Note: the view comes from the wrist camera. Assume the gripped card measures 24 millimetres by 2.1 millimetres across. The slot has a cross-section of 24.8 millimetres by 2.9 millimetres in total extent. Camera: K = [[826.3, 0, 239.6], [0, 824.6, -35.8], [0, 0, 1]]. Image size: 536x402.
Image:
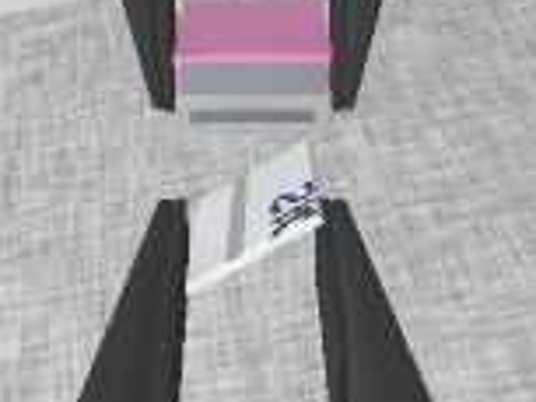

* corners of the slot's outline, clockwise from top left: [191, 110], [315, 110], [314, 122], [191, 123]
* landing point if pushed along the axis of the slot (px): [255, 137]
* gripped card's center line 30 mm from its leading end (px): [252, 249]
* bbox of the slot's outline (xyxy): [191, 110, 315, 123]
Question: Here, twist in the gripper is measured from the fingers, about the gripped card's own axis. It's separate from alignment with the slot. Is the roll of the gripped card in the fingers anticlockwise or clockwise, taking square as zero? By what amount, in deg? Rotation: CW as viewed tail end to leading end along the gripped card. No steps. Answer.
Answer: anticlockwise, 30 degrees
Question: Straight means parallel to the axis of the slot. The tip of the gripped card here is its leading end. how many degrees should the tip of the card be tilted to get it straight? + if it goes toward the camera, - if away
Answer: +15°
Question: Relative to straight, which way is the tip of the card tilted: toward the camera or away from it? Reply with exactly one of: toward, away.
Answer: away
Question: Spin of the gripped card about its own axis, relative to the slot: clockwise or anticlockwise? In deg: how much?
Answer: anticlockwise, 31 degrees
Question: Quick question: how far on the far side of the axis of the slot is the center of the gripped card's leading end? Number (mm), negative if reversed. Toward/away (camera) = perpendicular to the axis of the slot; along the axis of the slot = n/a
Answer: 5.1
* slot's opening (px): [253, 116]
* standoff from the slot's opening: 11.7 mm
